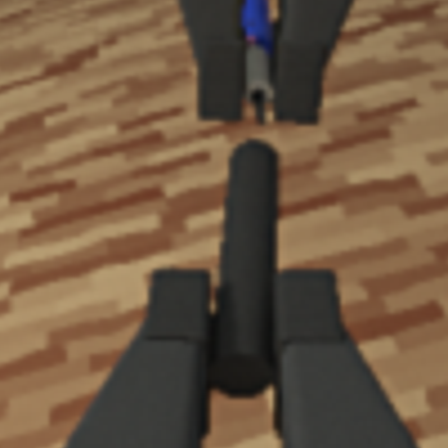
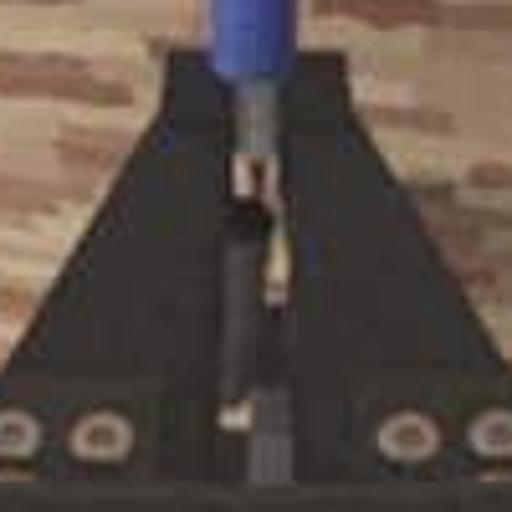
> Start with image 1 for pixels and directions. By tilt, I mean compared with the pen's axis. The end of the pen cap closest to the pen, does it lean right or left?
It leans right.
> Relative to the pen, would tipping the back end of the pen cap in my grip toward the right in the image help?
Yes
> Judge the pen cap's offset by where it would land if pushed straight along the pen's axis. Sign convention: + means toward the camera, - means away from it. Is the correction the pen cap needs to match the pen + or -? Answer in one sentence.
The correction is +.
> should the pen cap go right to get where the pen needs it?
yes
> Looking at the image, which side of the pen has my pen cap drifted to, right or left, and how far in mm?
Left, 2 mm
